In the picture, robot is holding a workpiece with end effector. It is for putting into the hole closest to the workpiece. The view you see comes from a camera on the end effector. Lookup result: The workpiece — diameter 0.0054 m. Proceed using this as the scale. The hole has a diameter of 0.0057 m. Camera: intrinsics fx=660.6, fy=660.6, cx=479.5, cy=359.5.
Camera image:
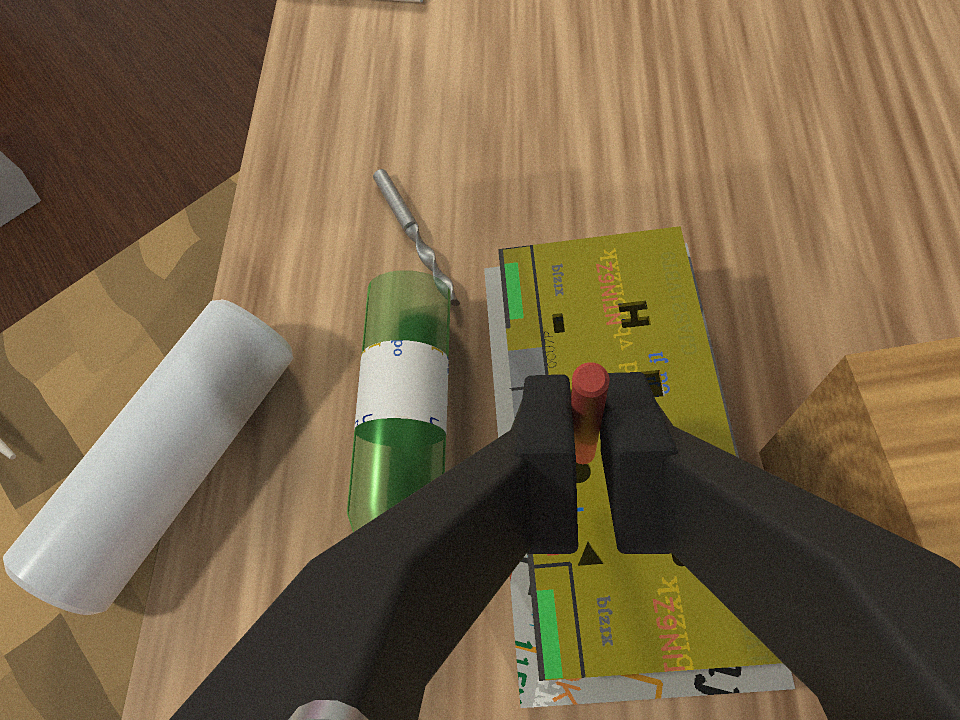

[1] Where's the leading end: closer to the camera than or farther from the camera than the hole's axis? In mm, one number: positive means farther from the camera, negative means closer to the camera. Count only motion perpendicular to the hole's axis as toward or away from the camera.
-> 2.0

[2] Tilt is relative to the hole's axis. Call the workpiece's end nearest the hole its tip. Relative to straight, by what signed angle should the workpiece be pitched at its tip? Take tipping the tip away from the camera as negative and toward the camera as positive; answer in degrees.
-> +5°

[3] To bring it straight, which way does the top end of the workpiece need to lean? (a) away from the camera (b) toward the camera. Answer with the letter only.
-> a

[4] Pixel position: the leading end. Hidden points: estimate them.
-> (582, 452)

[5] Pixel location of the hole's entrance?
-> (578, 470)

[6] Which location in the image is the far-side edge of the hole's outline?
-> (579, 458)

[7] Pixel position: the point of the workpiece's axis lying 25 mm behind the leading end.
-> (585, 424)

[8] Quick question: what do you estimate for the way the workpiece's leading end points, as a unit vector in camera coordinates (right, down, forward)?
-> [0.12, 0.34, 0.93]

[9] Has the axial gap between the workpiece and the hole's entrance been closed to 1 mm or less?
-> No

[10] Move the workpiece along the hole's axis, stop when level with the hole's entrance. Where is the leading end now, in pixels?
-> (582, 462)

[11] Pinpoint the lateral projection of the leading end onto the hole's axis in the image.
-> (578, 461)
